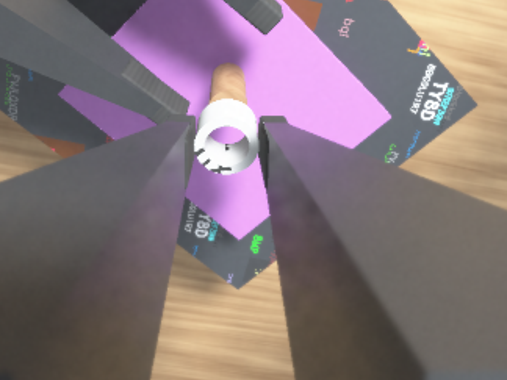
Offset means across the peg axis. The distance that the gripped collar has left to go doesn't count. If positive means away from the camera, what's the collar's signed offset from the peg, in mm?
+6 mm
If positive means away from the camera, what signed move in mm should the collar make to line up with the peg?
-6 mm
